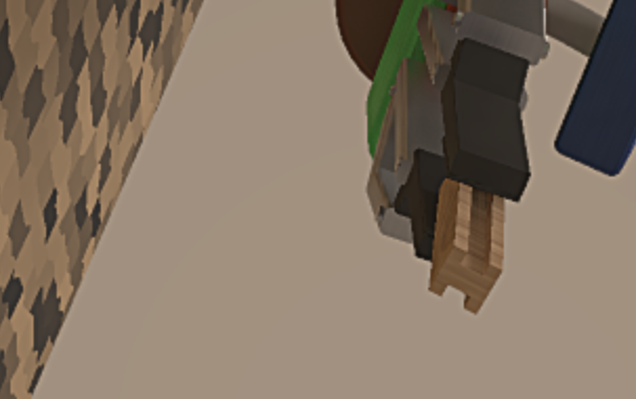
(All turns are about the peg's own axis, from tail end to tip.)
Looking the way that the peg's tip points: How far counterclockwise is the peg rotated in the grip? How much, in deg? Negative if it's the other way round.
7.1
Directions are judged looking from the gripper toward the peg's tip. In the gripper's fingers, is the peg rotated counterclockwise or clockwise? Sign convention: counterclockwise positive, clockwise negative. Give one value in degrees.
7.1
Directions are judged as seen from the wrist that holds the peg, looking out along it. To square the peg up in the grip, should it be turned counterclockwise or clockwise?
Clockwise
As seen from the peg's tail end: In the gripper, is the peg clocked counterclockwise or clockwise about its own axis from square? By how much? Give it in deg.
7.1° counterclockwise
